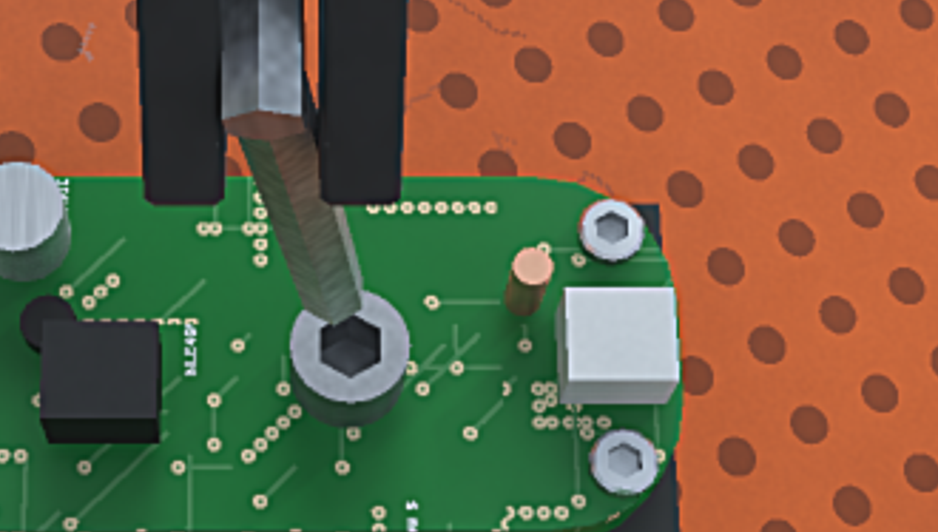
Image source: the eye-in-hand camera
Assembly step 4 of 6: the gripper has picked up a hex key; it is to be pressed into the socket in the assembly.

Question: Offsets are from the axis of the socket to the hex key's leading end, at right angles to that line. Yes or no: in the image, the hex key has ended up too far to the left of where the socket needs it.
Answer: Yes
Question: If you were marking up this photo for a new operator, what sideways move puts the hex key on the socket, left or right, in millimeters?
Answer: Right, 1.6 mm
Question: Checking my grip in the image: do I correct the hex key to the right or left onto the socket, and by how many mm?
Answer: Right, 1.6 mm
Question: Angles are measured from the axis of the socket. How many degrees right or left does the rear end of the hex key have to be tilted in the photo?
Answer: 6° right.
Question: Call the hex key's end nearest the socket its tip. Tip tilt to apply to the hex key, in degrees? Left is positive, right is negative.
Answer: +6°
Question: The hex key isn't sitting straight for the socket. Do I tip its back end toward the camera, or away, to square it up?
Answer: Away
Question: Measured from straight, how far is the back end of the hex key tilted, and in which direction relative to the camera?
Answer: 6°, toward the camera
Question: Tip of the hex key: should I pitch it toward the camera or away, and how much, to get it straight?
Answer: Toward, 6°
